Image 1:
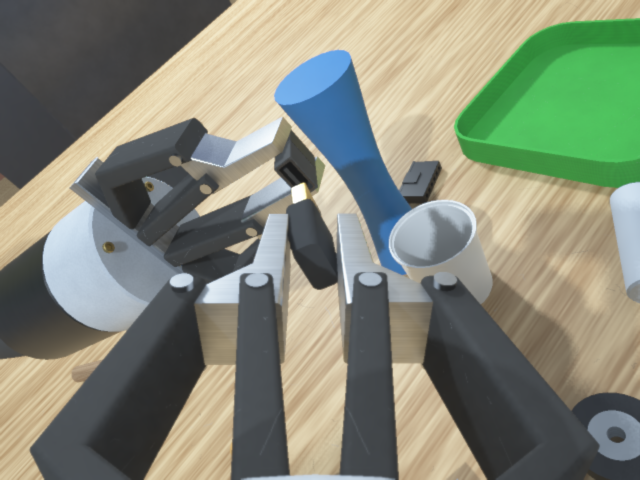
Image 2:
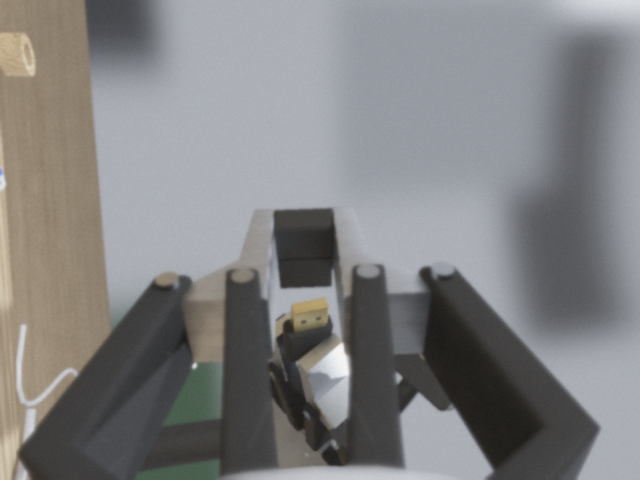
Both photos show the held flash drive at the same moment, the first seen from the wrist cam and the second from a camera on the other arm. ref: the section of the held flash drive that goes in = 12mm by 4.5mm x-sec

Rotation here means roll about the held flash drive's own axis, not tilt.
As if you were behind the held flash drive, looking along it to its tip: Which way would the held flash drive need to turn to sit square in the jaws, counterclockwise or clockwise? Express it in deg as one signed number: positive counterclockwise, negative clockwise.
-24
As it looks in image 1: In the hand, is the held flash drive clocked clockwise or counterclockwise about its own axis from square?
Counterclockwise
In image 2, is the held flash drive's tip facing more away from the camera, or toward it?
Toward
